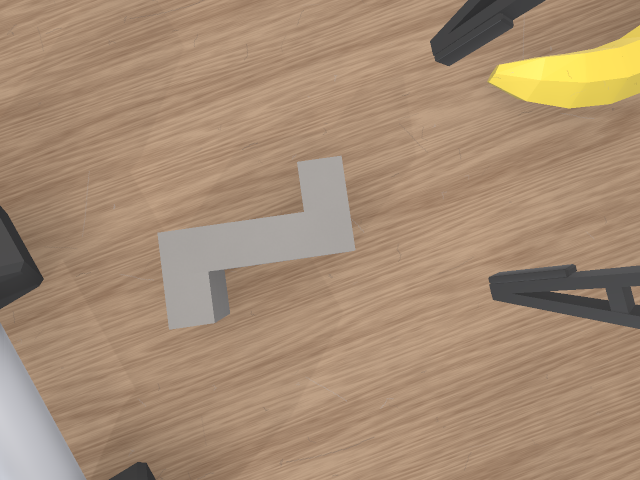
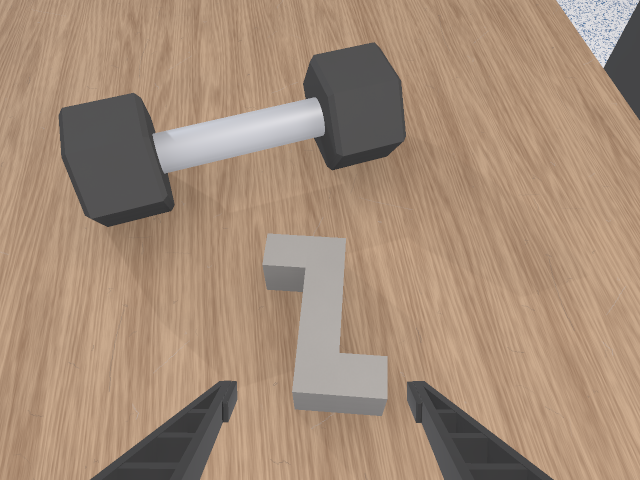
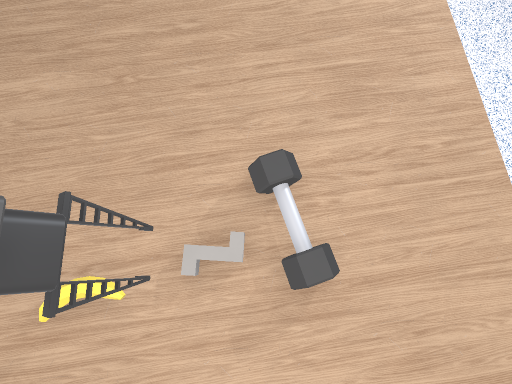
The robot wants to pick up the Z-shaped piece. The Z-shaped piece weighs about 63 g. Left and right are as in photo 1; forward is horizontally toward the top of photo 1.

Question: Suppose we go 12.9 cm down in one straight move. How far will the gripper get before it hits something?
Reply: About 9.7 cm
